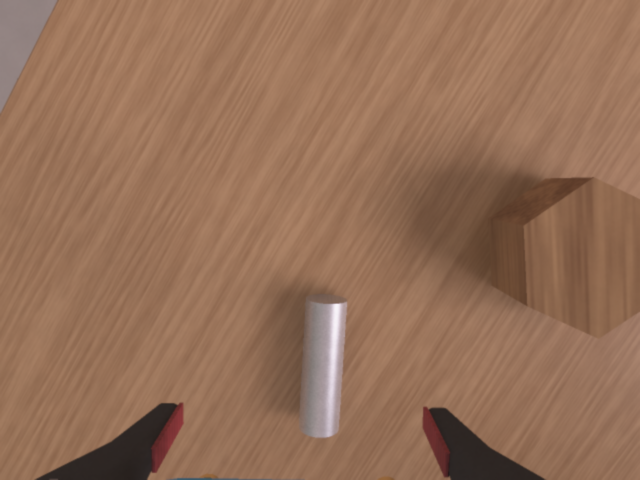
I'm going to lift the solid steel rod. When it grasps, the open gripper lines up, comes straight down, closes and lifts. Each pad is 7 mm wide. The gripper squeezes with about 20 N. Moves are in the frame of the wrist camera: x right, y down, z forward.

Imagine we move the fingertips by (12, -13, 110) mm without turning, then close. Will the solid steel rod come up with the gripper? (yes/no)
yes

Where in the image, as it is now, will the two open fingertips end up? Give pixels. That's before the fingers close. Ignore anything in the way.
(265, 314) and (401, 316)
